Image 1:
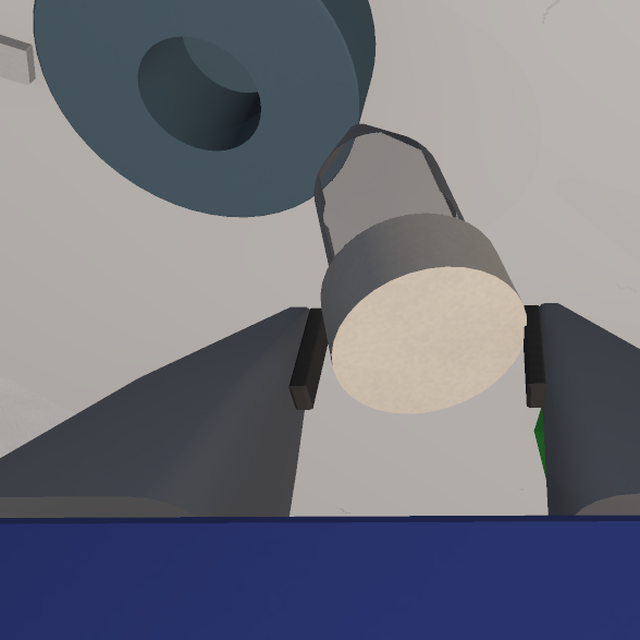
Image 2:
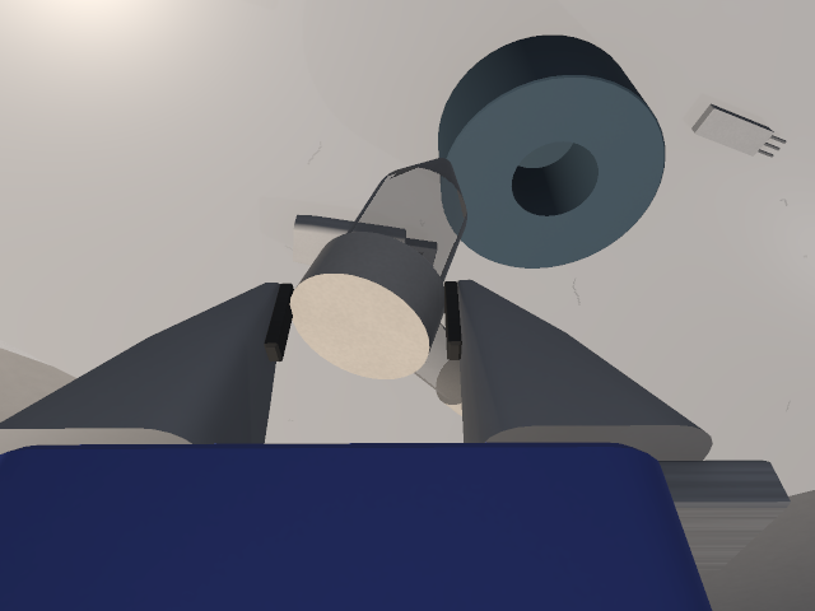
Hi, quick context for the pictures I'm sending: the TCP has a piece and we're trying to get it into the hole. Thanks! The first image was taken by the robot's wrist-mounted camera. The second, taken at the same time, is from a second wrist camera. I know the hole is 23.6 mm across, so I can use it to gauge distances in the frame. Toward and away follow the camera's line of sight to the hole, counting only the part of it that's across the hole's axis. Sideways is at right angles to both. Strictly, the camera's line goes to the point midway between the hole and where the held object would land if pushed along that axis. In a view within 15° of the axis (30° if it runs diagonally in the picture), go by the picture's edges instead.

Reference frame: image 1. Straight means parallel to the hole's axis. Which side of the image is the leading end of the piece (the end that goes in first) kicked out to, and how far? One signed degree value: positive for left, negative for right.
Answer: 14°
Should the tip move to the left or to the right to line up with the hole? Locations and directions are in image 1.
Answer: Left
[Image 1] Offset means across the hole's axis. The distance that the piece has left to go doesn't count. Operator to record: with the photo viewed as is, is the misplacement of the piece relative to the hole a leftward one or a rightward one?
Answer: Rightward
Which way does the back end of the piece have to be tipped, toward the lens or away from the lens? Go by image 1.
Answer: Away from the lens
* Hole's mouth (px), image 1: (200, 97)
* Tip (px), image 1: (360, 137)
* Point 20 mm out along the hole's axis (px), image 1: (166, 148)
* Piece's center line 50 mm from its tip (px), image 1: (415, 295)
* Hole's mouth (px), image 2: (554, 180)
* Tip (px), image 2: (442, 167)
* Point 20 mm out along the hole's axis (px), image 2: (569, 223)
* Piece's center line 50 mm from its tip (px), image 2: (378, 291)
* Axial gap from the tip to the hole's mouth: 4.0 mm
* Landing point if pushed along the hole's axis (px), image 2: (441, 160)
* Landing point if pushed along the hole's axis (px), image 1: (363, 127)
